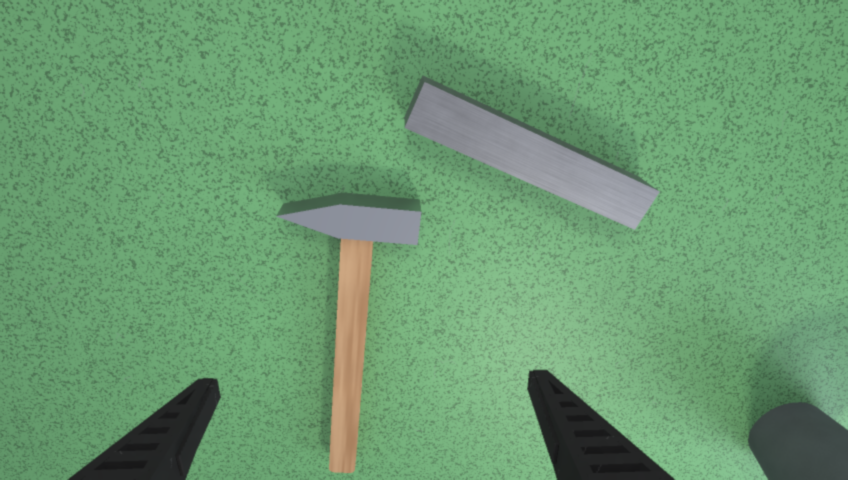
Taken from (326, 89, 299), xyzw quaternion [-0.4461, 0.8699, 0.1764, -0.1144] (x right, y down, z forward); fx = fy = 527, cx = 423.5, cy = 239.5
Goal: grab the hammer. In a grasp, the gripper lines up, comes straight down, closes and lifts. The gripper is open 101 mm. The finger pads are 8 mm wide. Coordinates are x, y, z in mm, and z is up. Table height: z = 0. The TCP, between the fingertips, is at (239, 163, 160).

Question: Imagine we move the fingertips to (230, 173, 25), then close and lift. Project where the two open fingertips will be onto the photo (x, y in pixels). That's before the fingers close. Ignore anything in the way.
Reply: (292, 248) and (468, 245)

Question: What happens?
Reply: The fingers miss it, and close on air.

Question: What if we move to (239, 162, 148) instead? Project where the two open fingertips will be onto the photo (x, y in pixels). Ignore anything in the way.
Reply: (232, 362) and (522, 355)

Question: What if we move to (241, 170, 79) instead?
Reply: (260, 277) and (475, 273)

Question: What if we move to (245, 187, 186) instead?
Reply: (112, 476) and (465, 465)
